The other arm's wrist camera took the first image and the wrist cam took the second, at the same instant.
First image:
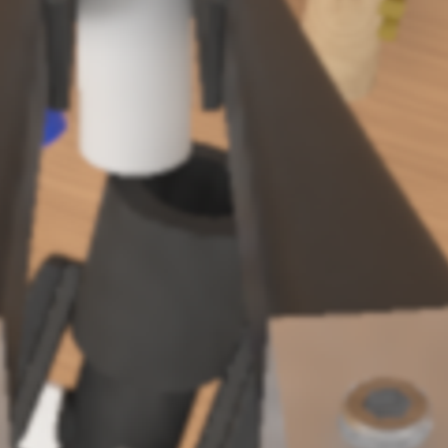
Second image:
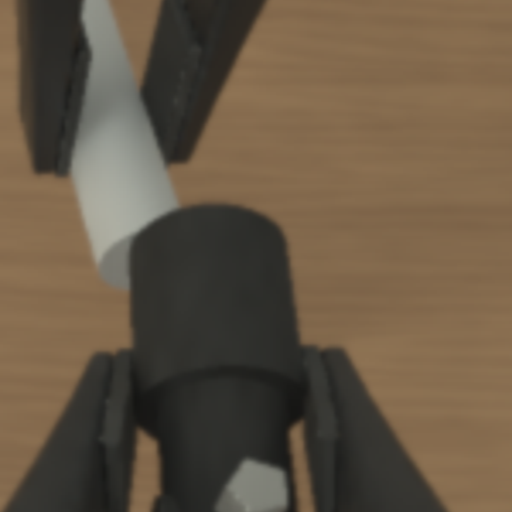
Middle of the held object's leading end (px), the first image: (196, 184)
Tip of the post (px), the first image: (135, 146)
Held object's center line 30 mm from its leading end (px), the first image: (132, 401)
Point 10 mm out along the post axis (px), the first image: (135, 228)
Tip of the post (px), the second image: (146, 259)
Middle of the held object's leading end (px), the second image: (208, 251)
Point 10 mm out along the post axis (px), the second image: (168, 331)
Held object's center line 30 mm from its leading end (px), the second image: (228, 497)
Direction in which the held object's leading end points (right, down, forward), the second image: [-0.06, -0.68, 0.73]
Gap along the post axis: 2.5 mm
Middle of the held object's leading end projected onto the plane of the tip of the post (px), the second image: (202, 234)
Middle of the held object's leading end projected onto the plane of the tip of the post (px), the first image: (197, 163)
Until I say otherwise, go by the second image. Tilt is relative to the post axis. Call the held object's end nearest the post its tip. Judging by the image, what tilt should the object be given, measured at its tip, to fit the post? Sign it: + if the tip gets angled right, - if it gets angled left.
-12°
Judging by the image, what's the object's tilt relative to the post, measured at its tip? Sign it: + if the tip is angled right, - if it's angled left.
12°
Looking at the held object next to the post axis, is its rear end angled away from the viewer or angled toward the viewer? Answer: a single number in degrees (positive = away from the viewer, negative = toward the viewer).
-2
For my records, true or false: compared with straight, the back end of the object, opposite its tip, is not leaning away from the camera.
True
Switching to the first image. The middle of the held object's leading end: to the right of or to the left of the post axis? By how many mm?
Right, 6.0 mm
